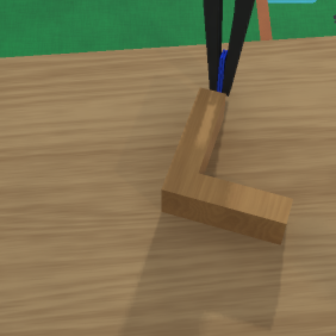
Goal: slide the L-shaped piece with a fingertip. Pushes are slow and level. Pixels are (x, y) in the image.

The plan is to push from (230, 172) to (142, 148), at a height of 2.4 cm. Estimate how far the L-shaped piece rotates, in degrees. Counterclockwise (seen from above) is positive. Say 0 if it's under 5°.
0
